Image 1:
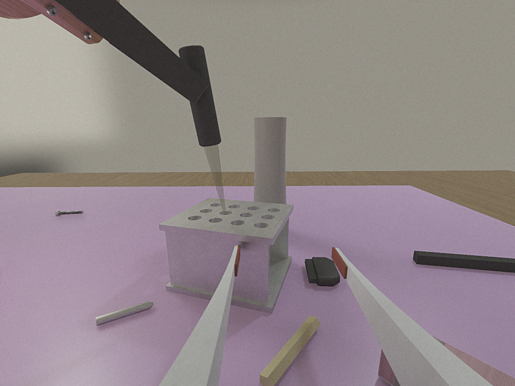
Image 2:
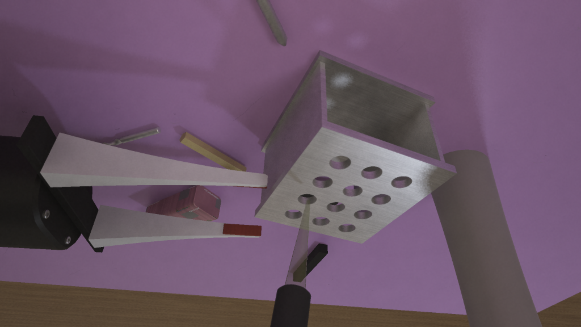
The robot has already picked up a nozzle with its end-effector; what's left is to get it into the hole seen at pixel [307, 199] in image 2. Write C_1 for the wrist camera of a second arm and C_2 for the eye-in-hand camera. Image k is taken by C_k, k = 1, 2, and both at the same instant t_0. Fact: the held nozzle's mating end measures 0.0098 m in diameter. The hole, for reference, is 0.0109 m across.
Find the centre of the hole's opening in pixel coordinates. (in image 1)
[237, 222]
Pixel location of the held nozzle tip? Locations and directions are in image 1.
[224, 213]
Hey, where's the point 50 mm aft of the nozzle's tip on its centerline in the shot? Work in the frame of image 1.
[211, 148]
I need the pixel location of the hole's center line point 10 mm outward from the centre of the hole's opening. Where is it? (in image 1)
[237, 210]
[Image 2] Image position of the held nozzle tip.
[308, 201]
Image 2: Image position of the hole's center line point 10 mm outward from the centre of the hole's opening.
[307, 214]
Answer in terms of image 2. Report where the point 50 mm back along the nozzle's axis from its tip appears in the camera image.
[295, 286]
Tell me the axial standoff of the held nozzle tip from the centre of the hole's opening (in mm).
8 mm
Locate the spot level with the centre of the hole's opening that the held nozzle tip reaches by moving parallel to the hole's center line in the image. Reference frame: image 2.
[308, 189]
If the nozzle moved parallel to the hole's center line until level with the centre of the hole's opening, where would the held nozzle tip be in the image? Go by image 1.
[225, 223]
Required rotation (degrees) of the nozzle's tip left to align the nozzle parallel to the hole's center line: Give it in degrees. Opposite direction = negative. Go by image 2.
7
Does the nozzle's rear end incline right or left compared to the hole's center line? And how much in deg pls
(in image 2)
left, 7°
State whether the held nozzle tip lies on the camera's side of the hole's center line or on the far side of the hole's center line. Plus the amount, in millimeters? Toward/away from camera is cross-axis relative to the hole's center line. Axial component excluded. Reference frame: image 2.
camera's side, 10 mm
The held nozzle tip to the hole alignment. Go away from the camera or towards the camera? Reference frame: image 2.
away
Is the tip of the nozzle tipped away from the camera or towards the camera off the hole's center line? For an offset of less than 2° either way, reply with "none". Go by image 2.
away
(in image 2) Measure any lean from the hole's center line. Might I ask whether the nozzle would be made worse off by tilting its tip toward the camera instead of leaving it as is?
No
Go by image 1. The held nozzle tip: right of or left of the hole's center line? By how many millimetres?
left, 10 mm
